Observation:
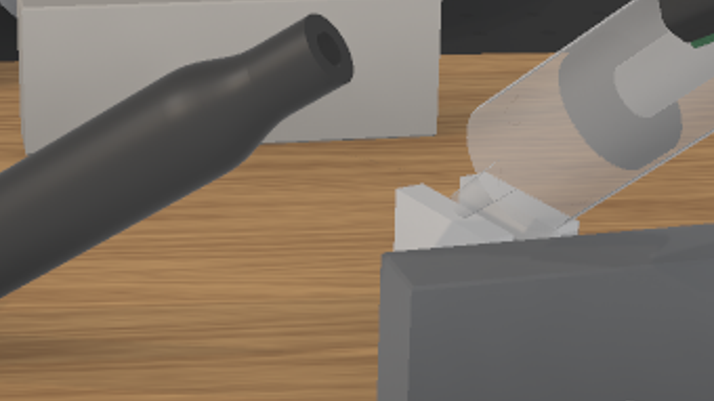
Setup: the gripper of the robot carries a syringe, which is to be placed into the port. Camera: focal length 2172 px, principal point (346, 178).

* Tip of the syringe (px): (460, 205)
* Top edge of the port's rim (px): (320, 31)
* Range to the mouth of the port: 34.3 cm
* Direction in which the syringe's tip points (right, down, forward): [-0.65, 0.45, 0.61]
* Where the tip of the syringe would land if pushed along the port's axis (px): (457, 207)
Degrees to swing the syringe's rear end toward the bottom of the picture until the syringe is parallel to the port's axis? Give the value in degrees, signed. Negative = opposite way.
6
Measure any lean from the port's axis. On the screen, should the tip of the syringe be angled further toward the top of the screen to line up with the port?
Yes
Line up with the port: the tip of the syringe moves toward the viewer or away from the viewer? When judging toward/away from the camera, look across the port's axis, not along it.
Toward
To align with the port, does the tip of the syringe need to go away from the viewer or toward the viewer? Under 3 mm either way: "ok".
Toward
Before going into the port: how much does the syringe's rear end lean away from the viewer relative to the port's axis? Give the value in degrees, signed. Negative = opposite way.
-10
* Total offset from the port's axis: 34.9 mm
